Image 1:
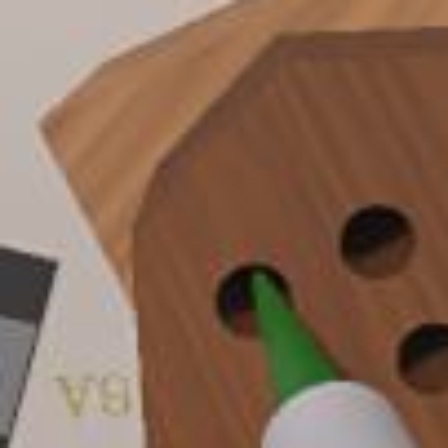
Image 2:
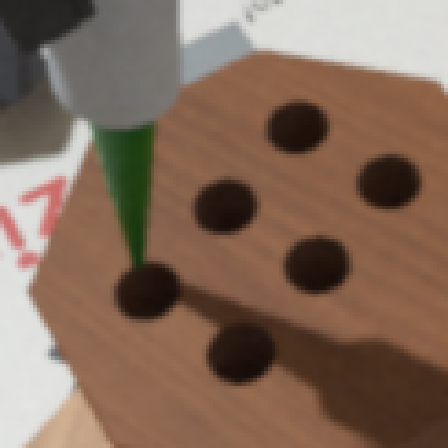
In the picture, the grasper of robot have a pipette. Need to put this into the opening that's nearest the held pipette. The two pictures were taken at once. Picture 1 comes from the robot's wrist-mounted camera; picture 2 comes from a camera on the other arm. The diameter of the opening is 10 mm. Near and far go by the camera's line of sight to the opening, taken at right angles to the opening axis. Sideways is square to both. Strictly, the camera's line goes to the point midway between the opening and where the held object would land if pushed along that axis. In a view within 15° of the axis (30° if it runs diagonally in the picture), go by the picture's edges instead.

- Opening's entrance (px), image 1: (254, 301)
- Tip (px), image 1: (259, 279)
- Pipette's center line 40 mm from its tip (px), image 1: (320, 418)
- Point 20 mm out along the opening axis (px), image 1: (255, 344)
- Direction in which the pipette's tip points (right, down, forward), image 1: [-0.30, -0.29, 0.91]
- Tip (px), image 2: (138, 263)
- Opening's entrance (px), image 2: (147, 291)
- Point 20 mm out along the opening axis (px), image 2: (111, 217)
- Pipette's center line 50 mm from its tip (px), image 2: (115, 56)
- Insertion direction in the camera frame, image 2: [0.01, 0.42, 0.91]
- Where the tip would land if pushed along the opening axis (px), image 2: (142, 271)
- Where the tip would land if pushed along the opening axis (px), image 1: (258, 275)
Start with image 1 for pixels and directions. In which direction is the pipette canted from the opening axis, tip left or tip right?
Left
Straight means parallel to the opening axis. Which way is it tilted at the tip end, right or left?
left
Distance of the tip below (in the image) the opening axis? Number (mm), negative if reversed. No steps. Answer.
-3.5
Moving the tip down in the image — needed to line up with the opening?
Yes
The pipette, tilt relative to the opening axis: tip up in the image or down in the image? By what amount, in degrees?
Up, 7.9°
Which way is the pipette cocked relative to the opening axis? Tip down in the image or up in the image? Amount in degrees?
Up, 7.9°
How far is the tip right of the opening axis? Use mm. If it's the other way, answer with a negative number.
+0.7
